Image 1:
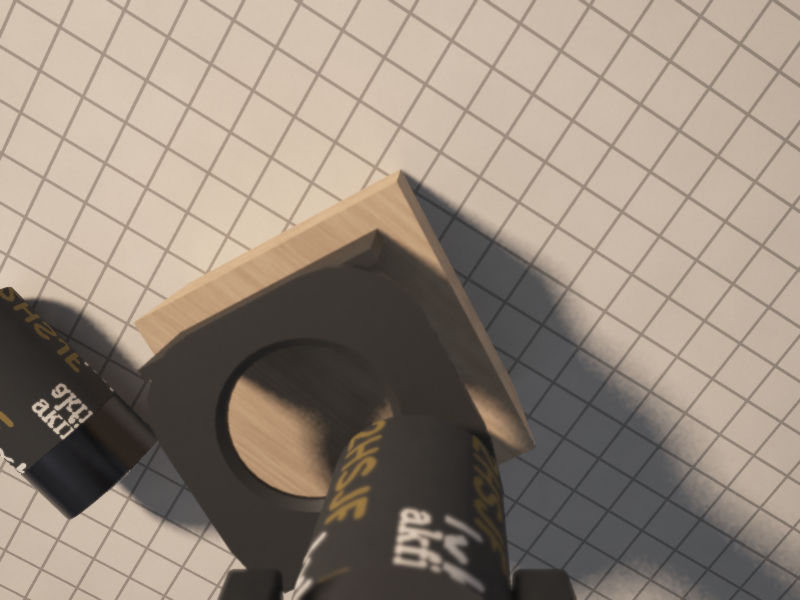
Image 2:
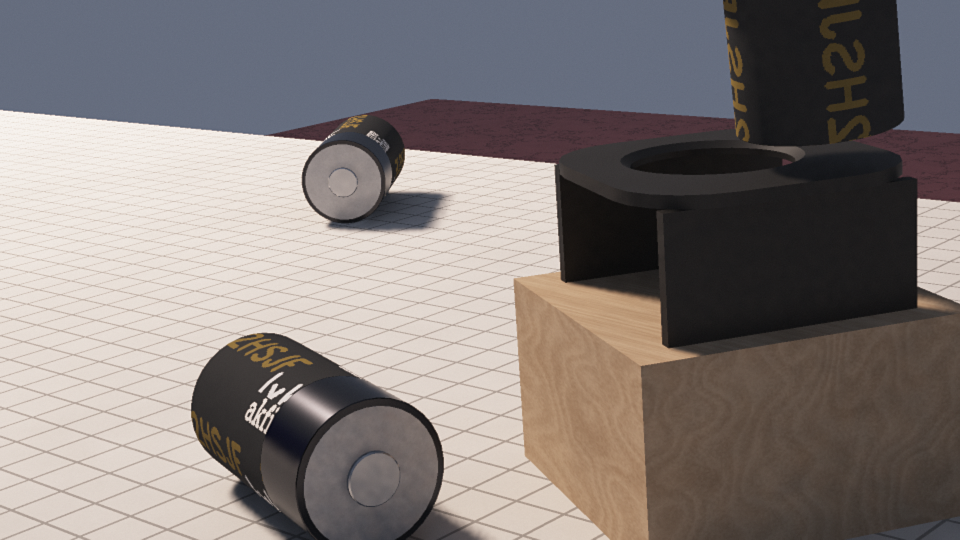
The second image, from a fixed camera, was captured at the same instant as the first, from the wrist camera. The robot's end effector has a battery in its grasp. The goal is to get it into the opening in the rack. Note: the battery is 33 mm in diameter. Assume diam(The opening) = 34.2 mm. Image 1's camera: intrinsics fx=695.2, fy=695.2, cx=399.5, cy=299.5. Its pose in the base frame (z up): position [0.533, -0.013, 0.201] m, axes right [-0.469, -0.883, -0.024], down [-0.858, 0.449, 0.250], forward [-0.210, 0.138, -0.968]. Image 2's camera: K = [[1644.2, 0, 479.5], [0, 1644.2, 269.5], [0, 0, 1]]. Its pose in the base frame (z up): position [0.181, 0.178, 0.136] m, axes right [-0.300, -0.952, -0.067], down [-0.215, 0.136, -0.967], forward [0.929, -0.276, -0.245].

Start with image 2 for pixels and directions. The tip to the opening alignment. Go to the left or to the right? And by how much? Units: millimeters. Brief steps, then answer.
Tip at (819, 126), opening at (711, 156)
Gap along the axis ≈ 7.1 mm
Pushed straight in, it lands at (820, 161)
Its miss has a component of 107.9 px to the right
Scale that way ≈ 4.97 px/mm
Offset = 107.9 / 4.97 = 21.7 mm
Answer: left, 21.7 mm
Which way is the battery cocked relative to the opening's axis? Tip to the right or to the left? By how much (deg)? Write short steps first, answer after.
Tip at (819, 126)
20 mm back along its center line: (811, 27)
If it were straight, that would be at (817, 25)
The difference has a component of 7.0 px to the left
At about 5.21 px/mm, that's 7.0 / 5.21 = 1.3 mm
Its tail end leans asin(1.3 / 20) = 4° that way, so its tip points to the right
Answer: right, 4°
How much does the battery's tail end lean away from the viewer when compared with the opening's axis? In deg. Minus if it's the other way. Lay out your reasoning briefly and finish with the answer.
If it were straight, the battery would be seen about 80° from end-on
It's seen about 77° from end-on
Its tail end leans 80 - 77 = 3° toward the viewer, so its tip points away from the viewer
Answer: -3
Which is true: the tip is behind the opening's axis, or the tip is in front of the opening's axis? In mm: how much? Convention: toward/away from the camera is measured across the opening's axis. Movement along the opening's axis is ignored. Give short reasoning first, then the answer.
Image 2: tip at (819, 126), opening at (711, 156)
Image 1: tip at (417, 490), opening at (308, 427)
Let g be the gap along the axis, d the offset away from image 2's camera, and s the offset to the right in image 2
s ≈ 21.7 mm
In image 2 it looks 5.0 mm out along the axis: 0.98 g + 0.19 d - 0.01 s = 5.0
In image 1 it looks 4.6 mm out along the axis: 0.44 g - 0.84 d - 0.32 s = 4.6
Solving: g = 7.3 mm, d = -9.9 mm
Answer: in front, 9.9 mm
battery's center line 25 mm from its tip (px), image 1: (406, 577)
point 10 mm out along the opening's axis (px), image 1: (300, 450)
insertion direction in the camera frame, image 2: [0.07, 0.97, 0.24]
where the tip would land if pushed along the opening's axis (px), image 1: (417, 472)
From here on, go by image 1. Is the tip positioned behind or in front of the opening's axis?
behind
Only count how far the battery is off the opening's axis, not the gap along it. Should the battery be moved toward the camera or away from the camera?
toward the camera
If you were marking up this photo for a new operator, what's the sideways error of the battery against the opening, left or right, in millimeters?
Right, 23.2 mm
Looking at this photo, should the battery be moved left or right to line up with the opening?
It should be moved left.
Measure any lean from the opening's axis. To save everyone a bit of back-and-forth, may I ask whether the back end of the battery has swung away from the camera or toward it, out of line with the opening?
Away
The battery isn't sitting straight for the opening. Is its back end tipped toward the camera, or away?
Away
